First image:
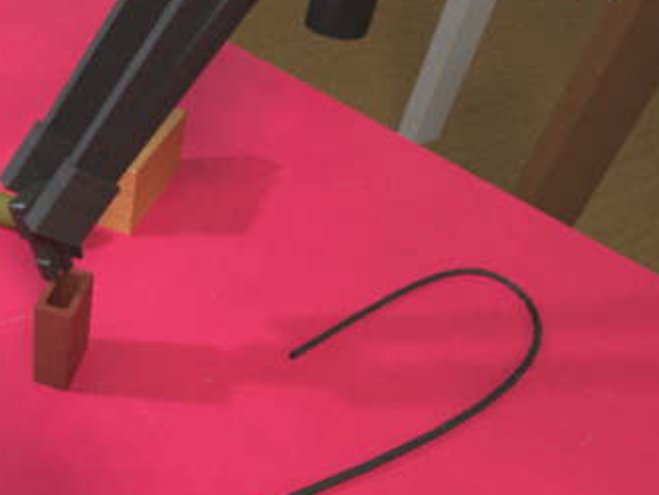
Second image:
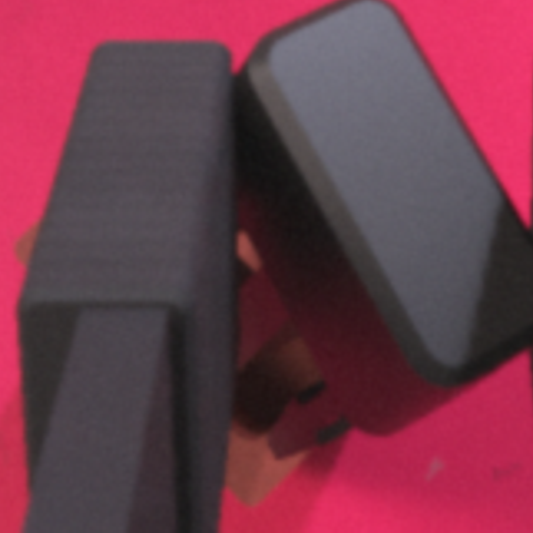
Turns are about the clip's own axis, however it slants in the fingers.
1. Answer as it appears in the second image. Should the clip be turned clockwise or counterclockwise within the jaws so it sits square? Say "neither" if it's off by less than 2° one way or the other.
clockwise
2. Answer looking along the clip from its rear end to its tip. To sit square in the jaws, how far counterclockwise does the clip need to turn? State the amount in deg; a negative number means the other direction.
-32
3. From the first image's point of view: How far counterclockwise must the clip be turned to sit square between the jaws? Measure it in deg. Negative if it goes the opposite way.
-32
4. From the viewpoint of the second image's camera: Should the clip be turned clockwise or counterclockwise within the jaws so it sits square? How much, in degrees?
32° clockwise
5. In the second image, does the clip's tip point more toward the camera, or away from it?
away
